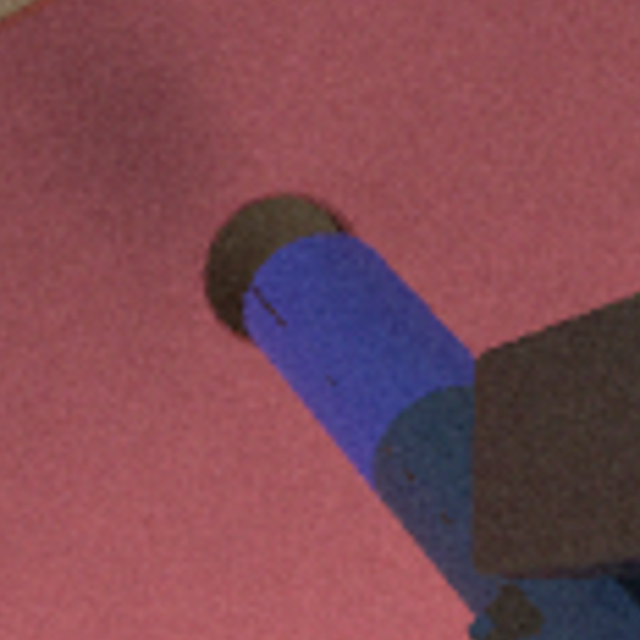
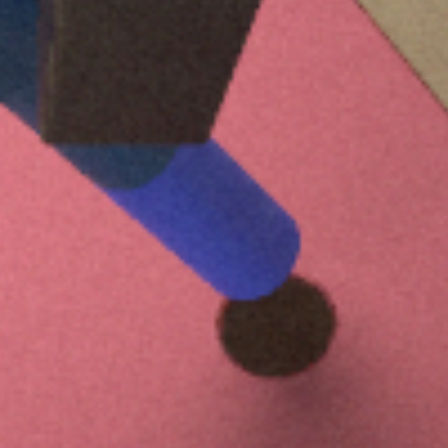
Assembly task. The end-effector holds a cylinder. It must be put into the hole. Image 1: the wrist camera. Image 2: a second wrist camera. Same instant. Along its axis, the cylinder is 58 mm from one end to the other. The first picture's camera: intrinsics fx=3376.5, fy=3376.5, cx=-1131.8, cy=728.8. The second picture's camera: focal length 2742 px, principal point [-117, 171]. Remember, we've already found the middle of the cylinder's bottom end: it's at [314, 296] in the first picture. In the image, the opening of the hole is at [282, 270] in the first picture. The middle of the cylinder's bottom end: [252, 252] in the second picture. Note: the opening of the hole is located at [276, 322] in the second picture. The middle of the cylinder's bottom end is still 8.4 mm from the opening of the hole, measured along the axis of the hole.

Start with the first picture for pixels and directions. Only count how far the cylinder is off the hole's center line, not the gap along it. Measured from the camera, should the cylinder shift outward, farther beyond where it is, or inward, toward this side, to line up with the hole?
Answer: Outward
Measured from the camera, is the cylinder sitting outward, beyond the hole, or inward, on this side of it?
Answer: Inward
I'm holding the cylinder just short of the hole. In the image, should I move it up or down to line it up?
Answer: up
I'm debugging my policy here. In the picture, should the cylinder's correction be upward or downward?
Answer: Upward
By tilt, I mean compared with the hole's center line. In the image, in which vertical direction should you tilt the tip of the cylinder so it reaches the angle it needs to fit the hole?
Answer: Down
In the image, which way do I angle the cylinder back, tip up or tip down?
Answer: Tip down
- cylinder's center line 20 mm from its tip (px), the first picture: [465, 470]
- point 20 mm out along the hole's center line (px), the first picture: [451, 308]
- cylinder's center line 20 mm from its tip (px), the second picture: [118, 128]
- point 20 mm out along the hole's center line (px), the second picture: [242, 199]
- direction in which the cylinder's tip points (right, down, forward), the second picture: [0.50, 0.39, 0.77]
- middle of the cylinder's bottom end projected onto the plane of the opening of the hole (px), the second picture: [266, 301]
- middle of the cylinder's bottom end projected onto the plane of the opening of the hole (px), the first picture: [249, 281]
